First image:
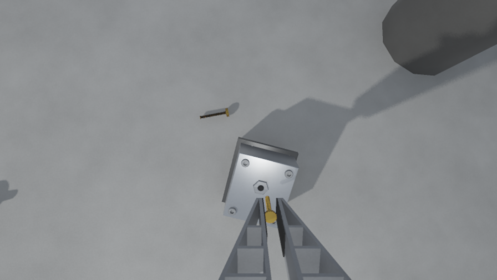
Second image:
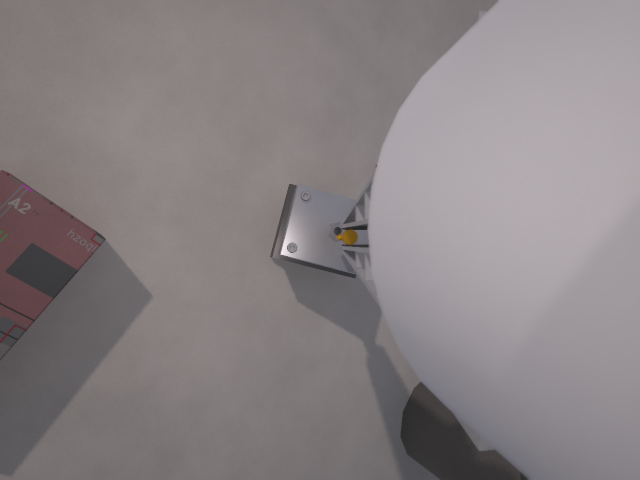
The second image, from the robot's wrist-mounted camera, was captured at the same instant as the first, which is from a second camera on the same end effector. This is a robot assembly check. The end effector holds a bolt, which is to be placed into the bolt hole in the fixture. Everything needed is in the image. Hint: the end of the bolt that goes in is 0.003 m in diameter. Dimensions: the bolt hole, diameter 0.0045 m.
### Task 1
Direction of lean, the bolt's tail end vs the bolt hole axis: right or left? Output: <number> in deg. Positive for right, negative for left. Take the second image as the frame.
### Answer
1
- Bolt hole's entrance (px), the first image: (260, 188)
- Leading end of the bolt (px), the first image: (267, 197)
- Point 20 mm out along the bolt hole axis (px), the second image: (345, 229)
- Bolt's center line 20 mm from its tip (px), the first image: (269, 214)
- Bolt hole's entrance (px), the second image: (337, 231)
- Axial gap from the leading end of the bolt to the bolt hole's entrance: 11 mm
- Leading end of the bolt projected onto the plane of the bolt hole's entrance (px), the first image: (266, 189)

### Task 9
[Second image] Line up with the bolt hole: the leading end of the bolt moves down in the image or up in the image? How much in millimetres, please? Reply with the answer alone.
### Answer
Up, 4 mm
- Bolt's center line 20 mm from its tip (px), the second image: (348, 237)
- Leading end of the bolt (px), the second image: (339, 237)
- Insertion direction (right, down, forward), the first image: [0.02, -0.26, 0.96]
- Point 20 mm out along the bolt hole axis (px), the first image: (261, 202)

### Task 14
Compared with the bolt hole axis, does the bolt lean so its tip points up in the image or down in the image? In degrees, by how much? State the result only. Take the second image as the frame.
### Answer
Up, 1°

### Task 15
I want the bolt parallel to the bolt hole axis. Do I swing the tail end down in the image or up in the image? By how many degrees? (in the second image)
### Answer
Up, 1°
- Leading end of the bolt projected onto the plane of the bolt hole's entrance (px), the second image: (335, 237)
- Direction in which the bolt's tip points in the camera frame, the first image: [0.00, -0.25, 0.97]
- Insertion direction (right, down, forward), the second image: [-0.14, 0.02, 0.99]

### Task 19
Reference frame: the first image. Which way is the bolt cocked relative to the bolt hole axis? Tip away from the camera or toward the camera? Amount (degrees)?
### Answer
Away, 1°
